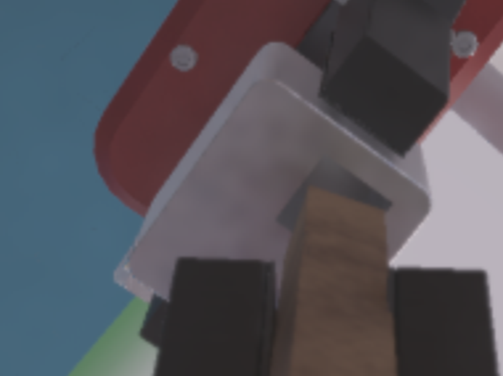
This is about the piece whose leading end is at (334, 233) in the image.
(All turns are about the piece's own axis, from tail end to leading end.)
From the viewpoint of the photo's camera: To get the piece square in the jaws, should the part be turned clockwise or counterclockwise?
counterclockwise
